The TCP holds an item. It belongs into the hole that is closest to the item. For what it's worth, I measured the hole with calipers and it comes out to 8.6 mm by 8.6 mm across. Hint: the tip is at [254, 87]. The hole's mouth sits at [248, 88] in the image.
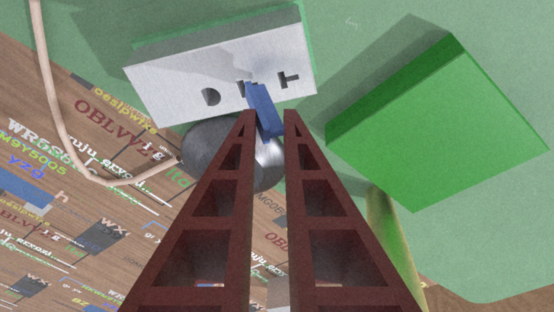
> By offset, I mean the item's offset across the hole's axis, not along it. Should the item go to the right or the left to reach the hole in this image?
The left
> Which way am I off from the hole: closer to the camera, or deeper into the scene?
Closer to the camera.
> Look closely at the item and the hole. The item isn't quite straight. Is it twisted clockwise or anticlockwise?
clockwise
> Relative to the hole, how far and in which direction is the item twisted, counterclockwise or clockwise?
It's twisted 15° clockwise.
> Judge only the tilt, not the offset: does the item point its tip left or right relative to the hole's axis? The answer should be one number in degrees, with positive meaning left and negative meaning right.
+17
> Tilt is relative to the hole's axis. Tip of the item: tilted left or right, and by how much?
Left by 17°
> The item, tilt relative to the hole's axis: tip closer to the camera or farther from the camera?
closer
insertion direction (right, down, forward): [0.00, -0.60, 0.80]
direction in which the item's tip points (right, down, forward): [-0.28, -0.67, 0.69]
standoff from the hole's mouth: 5.5 mm
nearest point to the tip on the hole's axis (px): [248, 95]
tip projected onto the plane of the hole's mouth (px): [254, 80]
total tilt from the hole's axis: 18 deg
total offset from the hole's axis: 4.6 mm
